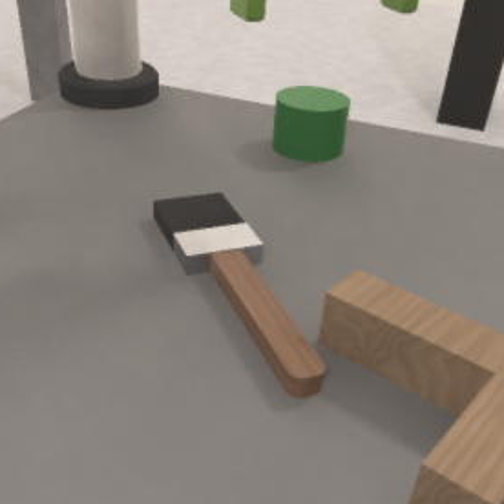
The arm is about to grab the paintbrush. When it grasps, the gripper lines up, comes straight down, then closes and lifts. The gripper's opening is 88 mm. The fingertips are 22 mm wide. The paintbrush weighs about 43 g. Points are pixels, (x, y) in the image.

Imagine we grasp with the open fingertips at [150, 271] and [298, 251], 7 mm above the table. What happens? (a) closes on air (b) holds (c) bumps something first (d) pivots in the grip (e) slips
b
